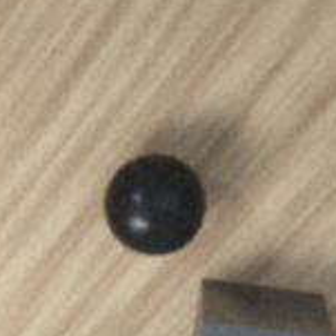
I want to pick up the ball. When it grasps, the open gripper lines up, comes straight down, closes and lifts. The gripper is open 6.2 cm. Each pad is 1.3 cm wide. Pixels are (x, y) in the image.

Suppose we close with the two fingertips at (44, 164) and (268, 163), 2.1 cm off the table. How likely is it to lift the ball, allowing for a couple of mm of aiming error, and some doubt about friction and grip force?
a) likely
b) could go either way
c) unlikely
c
